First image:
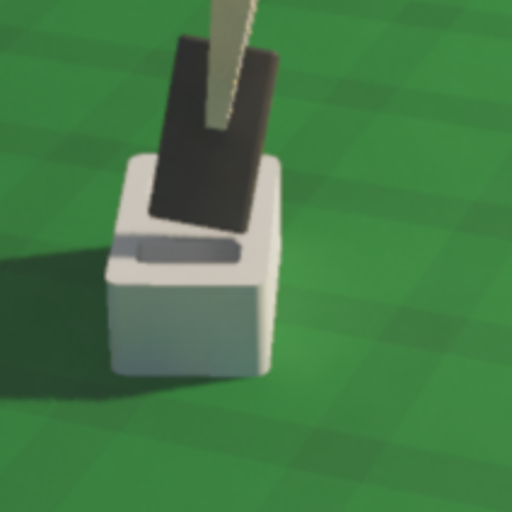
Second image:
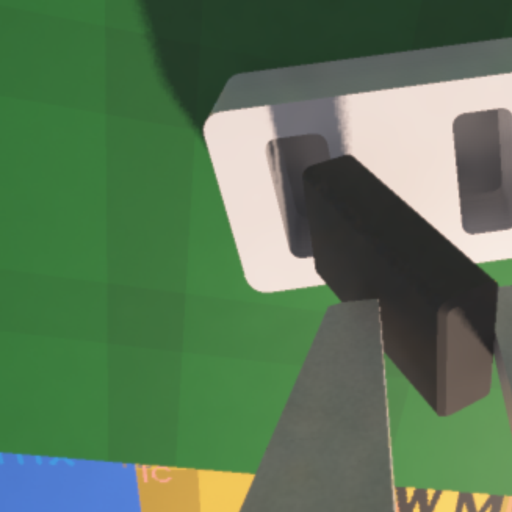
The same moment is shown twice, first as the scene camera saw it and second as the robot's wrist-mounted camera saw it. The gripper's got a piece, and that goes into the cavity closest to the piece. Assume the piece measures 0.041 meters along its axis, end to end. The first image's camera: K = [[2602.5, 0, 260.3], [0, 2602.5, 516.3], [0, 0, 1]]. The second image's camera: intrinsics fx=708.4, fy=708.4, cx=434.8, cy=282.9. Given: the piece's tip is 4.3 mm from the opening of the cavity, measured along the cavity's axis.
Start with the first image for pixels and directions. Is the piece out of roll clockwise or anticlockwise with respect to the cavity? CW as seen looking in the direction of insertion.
clockwise

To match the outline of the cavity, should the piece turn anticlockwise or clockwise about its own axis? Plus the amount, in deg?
3° anticlockwise

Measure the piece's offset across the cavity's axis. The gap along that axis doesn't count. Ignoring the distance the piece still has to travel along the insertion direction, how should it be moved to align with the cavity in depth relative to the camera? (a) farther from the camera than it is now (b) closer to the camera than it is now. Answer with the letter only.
b

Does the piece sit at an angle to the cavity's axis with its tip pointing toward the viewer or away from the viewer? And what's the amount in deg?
27° toward
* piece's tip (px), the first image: [197, 226]
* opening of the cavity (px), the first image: [189, 252]
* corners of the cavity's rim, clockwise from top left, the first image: [138, 240], [243, 241], [240, 264], [134, 263]
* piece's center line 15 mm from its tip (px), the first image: [209, 159]
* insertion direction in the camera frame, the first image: [0.02, 0.82, 0.57]
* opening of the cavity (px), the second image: [307, 199]
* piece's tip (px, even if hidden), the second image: [332, 214]
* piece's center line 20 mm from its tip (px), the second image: [391, 275]
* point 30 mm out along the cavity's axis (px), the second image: [295, 288]
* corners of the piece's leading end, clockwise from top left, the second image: [304, 169], [347, 155], [356, 254], [317, 269]
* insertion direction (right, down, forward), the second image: [-0.10, -0.52, 0.85]
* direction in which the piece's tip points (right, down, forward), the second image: [-0.56, -0.54, 0.64]
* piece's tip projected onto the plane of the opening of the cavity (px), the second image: [332, 204]
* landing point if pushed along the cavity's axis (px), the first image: [197, 243]
